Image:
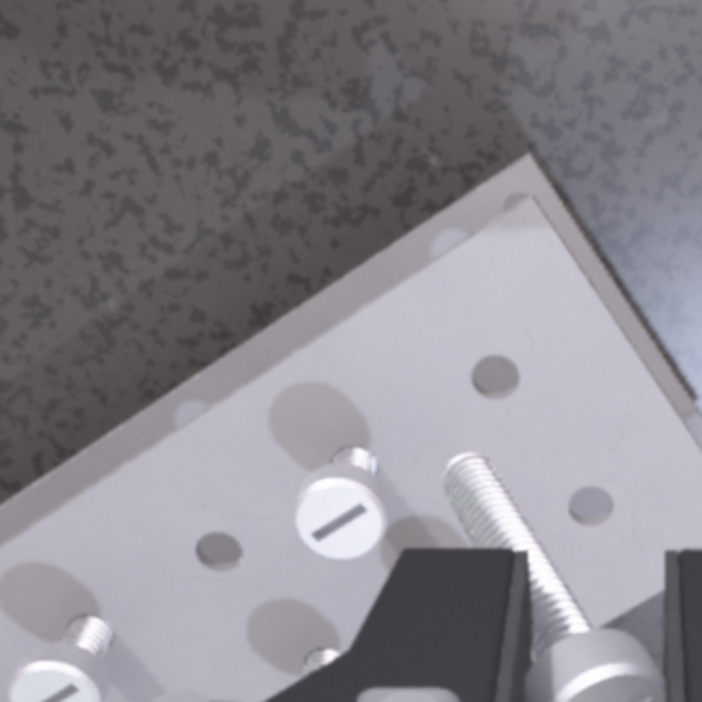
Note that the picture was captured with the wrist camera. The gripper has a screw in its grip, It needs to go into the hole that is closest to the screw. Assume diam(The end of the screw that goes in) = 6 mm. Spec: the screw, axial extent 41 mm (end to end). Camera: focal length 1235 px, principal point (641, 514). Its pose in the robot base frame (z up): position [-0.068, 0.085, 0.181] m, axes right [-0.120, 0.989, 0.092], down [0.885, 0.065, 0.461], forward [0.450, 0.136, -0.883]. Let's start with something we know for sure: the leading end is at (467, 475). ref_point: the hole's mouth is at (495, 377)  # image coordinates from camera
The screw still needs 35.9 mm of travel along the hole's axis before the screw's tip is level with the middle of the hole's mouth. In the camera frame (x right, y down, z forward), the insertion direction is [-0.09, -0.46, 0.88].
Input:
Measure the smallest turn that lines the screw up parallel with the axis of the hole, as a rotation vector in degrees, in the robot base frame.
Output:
[18, -3, 0]
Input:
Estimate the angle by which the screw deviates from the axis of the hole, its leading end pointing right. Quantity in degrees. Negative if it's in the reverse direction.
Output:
-17
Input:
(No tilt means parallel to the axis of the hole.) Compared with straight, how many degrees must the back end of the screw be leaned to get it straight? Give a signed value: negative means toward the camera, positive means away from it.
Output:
-3°
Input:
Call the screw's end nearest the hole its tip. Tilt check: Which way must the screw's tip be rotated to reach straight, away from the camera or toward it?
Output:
The tip must be rotated 3° away from the camera.
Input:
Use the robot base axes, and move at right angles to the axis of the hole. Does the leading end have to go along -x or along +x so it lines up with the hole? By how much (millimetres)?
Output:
+x, 2.7 mm
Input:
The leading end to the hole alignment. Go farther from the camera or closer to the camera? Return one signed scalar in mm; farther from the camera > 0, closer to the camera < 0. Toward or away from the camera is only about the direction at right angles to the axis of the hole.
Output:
+2.7
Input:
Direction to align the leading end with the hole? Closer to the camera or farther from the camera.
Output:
Farther
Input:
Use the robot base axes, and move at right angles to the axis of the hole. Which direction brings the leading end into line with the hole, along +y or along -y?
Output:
+y
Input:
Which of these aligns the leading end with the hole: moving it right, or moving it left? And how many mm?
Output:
Right, 2.6 mm
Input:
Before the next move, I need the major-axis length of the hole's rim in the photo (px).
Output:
48 px
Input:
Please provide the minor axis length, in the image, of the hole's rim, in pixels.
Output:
44 px
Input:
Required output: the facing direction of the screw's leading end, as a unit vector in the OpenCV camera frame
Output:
[-0.38, -0.50, 0.78]
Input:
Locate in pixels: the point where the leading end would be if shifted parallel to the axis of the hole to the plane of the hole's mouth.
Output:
(476, 356)
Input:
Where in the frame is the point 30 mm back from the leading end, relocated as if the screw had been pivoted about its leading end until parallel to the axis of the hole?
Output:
(456, 631)
